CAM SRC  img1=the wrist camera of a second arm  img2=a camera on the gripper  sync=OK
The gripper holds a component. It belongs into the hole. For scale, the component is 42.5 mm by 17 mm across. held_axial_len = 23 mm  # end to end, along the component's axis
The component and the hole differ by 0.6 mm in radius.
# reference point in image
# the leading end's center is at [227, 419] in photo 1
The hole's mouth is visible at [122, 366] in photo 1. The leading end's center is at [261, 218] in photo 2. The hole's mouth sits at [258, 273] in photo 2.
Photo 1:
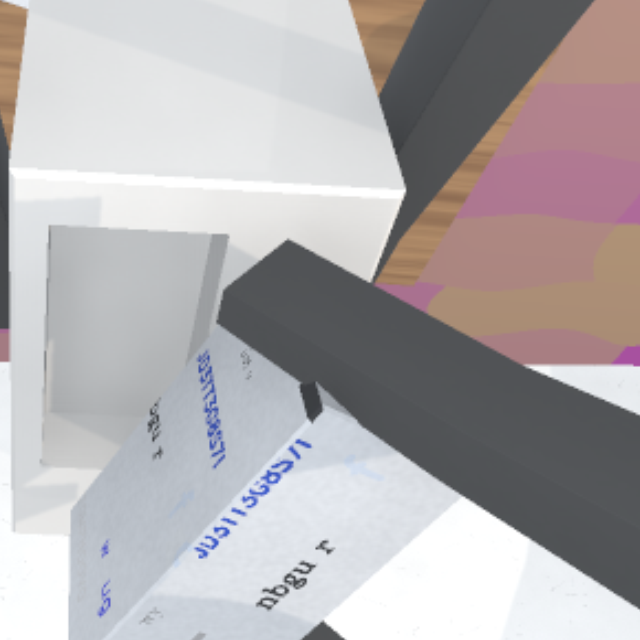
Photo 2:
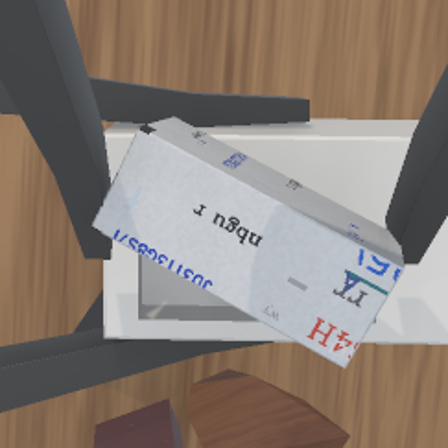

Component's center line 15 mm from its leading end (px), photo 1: [245, 522]
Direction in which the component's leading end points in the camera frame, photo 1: [0.00, -0.58, 0.81]
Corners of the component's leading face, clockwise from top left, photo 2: [174, 116], [398, 235], [348, 320], [133, 202]
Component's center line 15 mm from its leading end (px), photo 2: [249, 236]
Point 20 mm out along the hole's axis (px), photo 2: [266, 308]
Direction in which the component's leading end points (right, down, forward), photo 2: [0.22, -0.17, 0.96]
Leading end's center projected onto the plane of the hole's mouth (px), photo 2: [258, 210]
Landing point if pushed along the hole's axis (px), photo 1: [223, 371]
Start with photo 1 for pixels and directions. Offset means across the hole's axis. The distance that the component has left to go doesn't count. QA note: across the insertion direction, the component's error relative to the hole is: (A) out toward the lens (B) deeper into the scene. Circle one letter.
B
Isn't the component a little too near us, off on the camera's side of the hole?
No
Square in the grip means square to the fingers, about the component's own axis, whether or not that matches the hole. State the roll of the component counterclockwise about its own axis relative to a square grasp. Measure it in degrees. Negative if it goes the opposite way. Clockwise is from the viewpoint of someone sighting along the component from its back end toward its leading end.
-26
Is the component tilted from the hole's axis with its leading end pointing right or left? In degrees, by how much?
Left, 2°
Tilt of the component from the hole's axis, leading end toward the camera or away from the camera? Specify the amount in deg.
Away, 11°
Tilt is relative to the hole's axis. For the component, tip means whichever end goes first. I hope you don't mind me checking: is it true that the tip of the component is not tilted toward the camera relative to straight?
Yes
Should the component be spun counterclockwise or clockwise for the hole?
Counterclockwise
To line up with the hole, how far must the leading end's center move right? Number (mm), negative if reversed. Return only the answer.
-11.7
